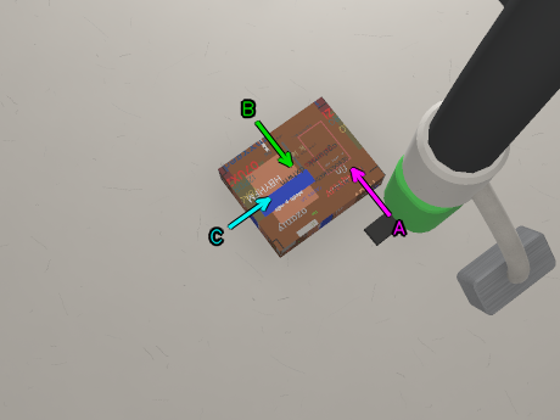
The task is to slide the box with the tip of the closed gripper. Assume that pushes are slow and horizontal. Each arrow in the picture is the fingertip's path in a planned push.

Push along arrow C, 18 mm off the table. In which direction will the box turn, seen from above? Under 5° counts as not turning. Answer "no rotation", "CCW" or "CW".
no rotation
